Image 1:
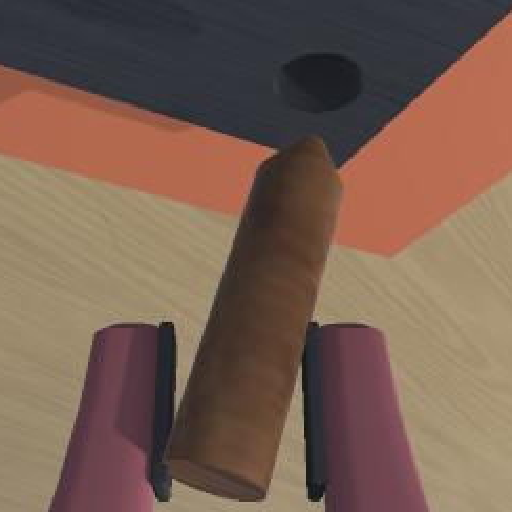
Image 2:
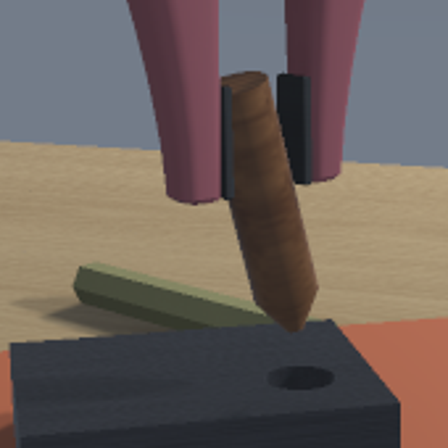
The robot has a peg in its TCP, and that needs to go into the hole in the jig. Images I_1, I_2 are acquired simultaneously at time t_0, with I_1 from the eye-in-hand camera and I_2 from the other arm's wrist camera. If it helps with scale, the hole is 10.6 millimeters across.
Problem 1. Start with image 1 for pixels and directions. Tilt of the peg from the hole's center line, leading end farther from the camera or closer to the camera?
Farther

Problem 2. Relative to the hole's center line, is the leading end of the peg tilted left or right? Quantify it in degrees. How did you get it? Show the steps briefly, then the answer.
Leading end at [311, 142]
30 mm back along its center line: [238, 391]
If it were straight, that would be at [326, 404]
The difference has a component of 86.7 px left
At about 10.87 px/mm, that's 86.7 / 10.87 = 8.0 mm
Its back end leans asin(8.0 / 30) = 15° that way, so its leading end points right
So: Right, 15°
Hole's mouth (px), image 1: [319, 84]
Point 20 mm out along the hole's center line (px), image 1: [329, 232]
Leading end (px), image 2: [294, 327]
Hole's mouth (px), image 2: [300, 377]
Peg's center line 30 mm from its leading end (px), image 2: [247, 140]
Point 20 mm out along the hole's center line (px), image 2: [299, 248]
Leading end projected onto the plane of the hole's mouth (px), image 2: [295, 380]
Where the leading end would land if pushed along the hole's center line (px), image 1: [308, 85]
